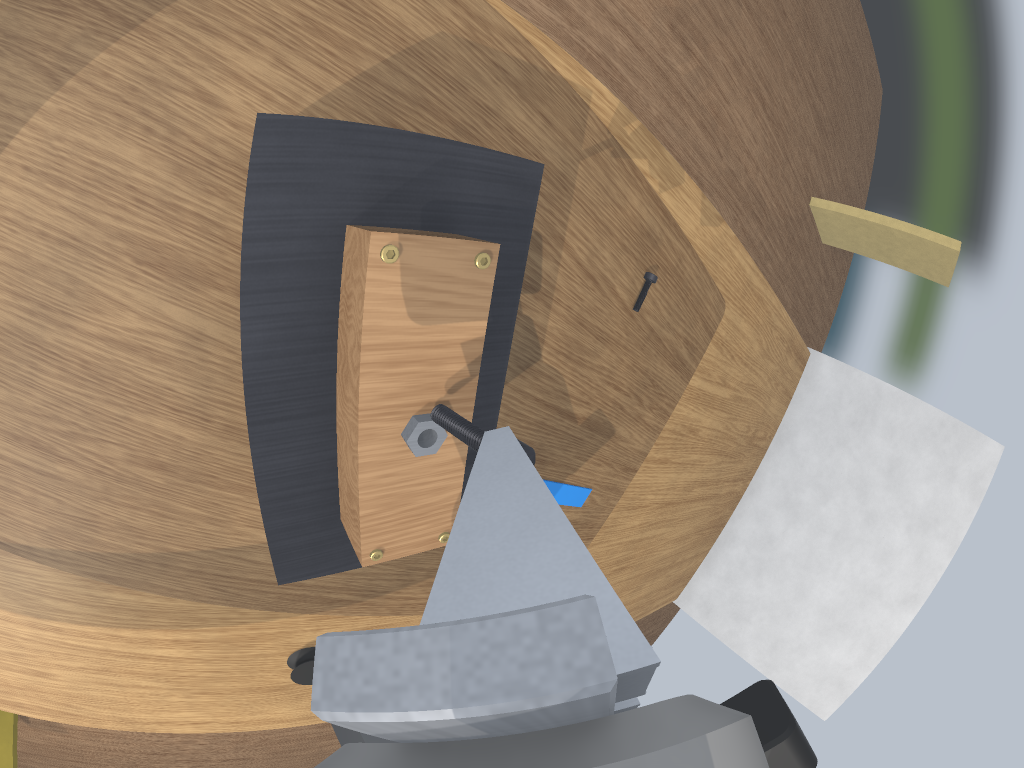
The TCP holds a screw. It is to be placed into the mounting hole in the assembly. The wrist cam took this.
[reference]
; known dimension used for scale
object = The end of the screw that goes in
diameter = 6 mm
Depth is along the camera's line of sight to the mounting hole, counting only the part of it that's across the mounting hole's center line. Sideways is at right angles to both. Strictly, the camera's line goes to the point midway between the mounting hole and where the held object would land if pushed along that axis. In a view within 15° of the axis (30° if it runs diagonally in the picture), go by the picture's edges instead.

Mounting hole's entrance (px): (427, 438)
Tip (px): (438, 412)
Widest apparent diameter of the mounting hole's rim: 22 px
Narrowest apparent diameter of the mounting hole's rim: 17 px
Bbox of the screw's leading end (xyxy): [430, 403, 446, 421]
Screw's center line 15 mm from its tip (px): (470, 434)
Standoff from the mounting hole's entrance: 1 mm
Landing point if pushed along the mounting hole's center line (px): (436, 410)
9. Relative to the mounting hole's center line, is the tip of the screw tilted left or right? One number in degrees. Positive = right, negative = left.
-8
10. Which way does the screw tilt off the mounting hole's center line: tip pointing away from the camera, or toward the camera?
Toward
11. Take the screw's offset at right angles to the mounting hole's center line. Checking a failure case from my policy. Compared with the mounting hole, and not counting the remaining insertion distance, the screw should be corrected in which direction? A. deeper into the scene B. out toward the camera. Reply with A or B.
A
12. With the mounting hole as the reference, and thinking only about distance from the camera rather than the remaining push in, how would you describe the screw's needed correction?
Further from the camera
